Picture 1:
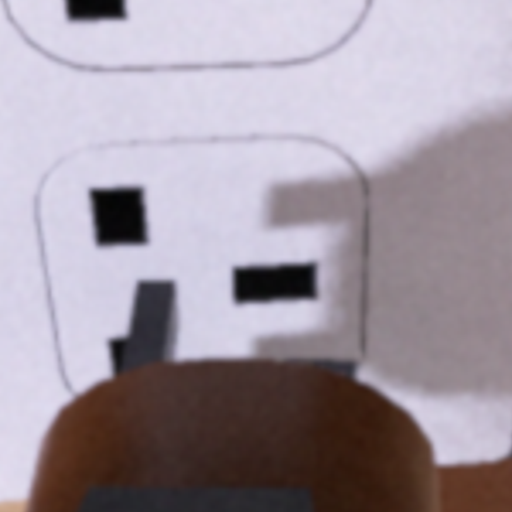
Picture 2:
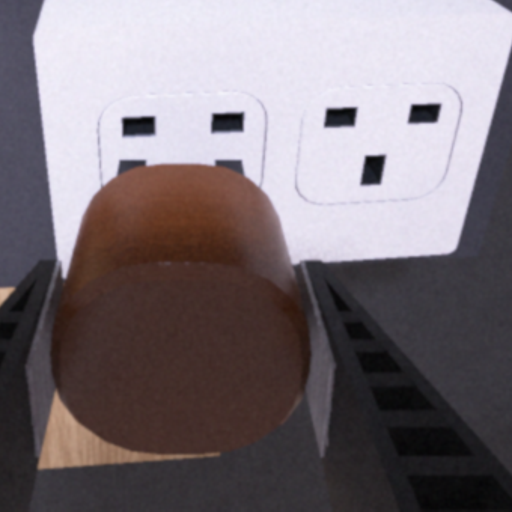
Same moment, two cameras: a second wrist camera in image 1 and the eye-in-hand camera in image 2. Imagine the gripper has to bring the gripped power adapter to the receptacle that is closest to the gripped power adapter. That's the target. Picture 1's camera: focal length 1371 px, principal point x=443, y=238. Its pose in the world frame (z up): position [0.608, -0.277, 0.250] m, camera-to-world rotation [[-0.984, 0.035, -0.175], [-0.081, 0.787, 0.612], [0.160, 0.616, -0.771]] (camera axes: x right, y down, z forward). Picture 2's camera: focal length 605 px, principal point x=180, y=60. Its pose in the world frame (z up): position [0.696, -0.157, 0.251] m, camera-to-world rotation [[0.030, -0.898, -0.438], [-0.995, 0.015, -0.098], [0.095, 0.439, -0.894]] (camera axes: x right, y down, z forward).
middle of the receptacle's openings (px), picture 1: x=210, y=287
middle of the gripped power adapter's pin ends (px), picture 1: x=252, y=366
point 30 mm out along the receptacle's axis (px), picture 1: x=219, y=479
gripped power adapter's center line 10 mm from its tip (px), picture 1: x=246, y=438
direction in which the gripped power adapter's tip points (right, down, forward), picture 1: [-0.04, -0.69, 0.72]
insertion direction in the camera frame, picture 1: [-0.16, -0.62, 0.77]
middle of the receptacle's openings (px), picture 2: x=183, y=156
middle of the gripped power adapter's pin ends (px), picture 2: x=180, y=201
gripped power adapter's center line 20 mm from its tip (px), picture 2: x=180, y=254
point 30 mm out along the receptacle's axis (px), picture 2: x=197, y=240
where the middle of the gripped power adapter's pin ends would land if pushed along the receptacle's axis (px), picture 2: x=176, y=170
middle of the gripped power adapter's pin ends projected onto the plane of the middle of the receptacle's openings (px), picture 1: x=247, y=296

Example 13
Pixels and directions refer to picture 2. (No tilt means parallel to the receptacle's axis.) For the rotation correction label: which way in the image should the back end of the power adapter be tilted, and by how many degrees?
Right, 4.5°

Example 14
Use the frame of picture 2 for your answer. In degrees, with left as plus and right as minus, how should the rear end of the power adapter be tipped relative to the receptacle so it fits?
-4.5°

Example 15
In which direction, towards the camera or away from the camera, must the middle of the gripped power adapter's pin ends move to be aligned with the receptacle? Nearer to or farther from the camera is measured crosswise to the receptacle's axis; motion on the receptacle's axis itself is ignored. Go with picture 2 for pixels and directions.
towards

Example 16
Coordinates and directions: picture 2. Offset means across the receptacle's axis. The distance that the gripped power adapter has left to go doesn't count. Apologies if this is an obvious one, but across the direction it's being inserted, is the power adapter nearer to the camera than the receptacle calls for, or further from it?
further

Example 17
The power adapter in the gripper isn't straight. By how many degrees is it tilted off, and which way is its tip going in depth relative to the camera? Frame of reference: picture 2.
7.4°, tip away from the camera

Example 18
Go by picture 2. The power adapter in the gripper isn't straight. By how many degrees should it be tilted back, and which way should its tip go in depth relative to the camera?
7.4°, tip toward the camera

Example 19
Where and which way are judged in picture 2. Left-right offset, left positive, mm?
2 mm

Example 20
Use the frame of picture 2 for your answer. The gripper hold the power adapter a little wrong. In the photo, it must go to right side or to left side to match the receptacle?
Right side

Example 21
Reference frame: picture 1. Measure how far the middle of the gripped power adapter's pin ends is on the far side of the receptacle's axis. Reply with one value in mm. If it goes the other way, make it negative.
2

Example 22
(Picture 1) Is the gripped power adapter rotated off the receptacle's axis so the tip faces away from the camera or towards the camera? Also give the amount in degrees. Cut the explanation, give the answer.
towards, 5.4°

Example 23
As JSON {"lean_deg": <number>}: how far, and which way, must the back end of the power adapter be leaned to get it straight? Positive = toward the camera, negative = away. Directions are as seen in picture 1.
{"lean_deg": 5.4}
